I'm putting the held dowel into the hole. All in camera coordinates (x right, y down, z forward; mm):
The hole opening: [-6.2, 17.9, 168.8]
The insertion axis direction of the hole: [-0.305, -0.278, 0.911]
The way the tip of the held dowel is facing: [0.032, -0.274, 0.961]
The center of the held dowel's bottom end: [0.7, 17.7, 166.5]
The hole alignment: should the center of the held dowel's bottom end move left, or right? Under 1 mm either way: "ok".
left
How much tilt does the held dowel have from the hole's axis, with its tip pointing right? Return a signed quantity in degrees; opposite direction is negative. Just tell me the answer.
20
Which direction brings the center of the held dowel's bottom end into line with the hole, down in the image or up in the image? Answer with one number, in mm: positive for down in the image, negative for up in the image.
1
